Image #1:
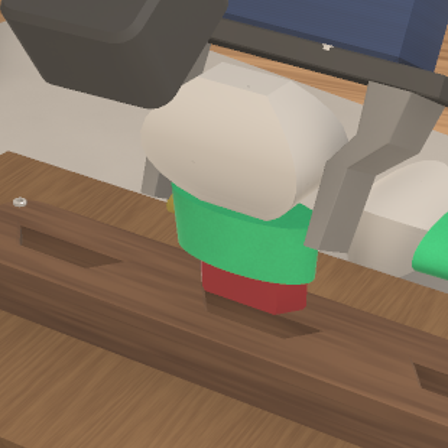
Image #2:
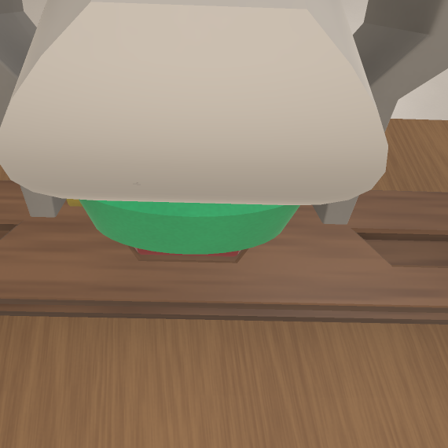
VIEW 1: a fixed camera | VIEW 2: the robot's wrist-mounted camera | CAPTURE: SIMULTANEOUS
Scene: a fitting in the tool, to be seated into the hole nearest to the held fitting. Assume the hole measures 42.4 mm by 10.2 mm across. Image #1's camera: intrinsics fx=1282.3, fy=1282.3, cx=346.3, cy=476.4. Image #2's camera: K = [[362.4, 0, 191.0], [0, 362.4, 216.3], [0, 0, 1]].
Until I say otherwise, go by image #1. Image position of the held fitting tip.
(245, 297)
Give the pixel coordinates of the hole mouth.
(254, 315)
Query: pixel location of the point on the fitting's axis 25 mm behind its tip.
(245, 220)
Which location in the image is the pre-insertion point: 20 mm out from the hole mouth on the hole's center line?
(254, 256)
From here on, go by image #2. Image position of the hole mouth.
(188, 242)
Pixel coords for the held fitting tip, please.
(188, 243)
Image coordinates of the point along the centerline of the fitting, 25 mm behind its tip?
(190, 190)
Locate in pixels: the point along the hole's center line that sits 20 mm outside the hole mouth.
(190, 206)
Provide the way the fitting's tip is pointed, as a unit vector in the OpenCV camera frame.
[-0.03, 0.50, 0.87]
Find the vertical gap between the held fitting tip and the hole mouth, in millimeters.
8.4
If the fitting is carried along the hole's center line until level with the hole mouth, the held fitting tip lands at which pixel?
(187, 256)
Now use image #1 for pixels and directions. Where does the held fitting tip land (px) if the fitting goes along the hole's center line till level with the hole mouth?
(245, 321)
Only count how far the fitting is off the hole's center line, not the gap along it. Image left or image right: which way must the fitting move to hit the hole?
Image right
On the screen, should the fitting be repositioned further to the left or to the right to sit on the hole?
It should be repositioned further to the right.
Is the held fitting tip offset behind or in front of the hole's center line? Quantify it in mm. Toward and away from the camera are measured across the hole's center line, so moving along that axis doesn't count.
3.6 mm in front
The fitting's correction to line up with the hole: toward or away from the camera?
Away
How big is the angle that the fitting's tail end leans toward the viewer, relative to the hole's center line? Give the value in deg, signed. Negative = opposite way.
0.0
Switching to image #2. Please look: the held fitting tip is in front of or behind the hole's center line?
In front
